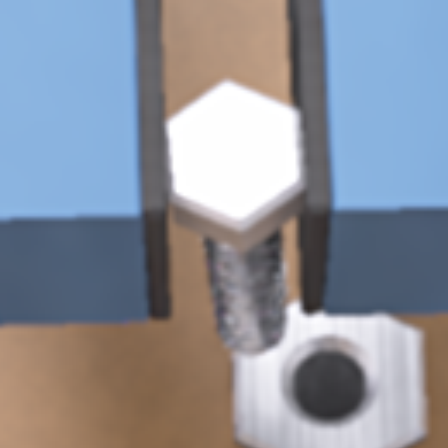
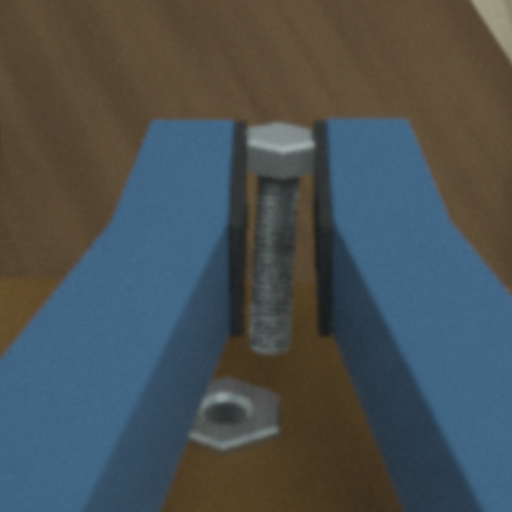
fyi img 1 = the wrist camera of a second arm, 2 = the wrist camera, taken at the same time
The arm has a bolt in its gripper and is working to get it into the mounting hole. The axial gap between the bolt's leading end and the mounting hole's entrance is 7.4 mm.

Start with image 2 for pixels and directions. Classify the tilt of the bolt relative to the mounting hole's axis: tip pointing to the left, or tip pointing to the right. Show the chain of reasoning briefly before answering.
Tip at (269, 345)
20 mm back along its center line: (280, 149)
If it were straight, that would be at (271, 153)
The difference has a component of 8.3 px to the right
At about 10.96 px/mm, that's 8.3 / 10.96 = 0.8 mm
Its tail end leans asin(0.8 / 20) = 2° that way, so its tip points to the left
Answer: Left
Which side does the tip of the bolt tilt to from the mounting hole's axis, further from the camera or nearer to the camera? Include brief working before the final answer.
If it were straight, the bolt would be seen about 59° from end-on
It's seen about 62° from end-on
Its tail end leans 62 - 59 = 3° further from the camera, so its tip points nearer to the camera
Answer: Nearer
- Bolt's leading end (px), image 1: (252, 322)
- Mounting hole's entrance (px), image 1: (329, 381)
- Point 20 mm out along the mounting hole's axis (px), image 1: (338, 217)
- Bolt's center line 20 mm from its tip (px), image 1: (234, 165)
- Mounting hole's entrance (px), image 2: (225, 408)
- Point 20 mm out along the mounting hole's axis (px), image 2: (225, 224)
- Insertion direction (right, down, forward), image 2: [-0.01, 0.93, 0.38]
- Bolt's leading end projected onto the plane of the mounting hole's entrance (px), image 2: (268, 411)
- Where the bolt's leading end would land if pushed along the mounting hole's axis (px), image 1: (253, 377)
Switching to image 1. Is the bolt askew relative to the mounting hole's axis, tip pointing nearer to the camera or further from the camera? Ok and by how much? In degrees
Further, 4°
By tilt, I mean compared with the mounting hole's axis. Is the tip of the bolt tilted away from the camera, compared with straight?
Yes
